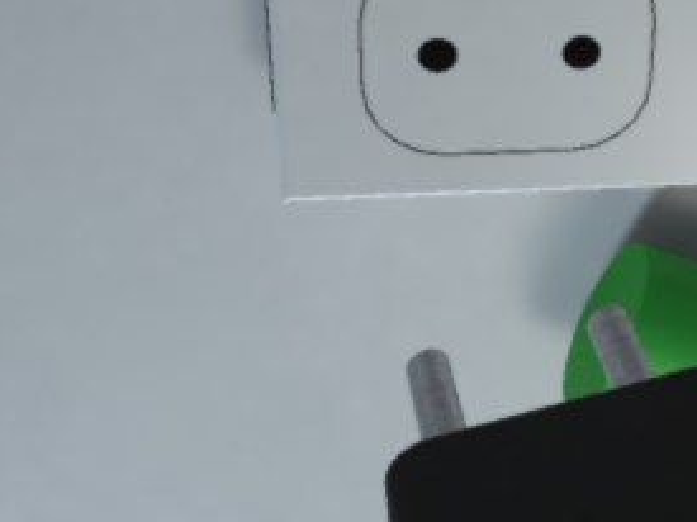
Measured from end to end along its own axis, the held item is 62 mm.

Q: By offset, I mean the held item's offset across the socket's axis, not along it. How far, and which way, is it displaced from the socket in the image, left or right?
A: 1 mm left

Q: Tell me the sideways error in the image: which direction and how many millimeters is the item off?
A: Left, 1 mm

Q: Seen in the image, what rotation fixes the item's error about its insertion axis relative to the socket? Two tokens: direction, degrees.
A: clockwise 3

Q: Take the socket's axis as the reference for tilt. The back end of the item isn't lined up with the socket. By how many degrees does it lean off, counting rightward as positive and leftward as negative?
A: +12°

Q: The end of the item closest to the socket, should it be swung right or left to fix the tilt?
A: It should be swung right.

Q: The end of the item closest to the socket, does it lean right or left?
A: It leans left.

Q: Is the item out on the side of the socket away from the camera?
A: Yes
